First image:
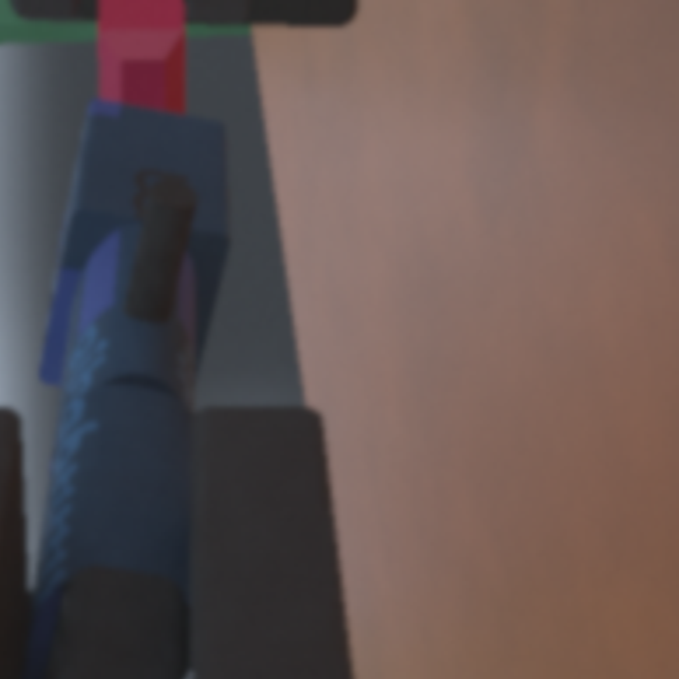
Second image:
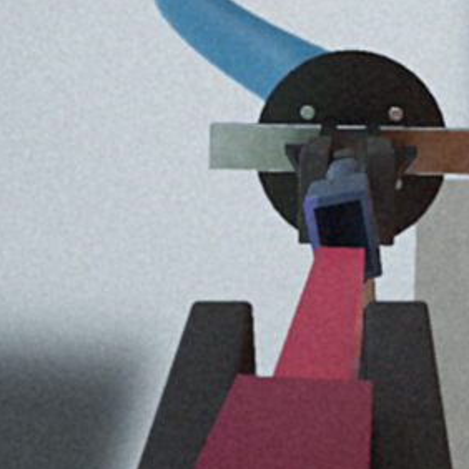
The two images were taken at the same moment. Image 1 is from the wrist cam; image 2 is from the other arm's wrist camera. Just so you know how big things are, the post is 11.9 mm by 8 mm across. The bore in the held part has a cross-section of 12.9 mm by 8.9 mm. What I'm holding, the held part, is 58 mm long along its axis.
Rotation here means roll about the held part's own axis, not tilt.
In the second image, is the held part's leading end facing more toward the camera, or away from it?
toward
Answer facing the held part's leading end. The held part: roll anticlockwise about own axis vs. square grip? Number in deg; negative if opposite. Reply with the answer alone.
12
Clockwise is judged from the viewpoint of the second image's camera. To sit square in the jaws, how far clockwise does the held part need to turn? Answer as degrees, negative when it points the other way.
12
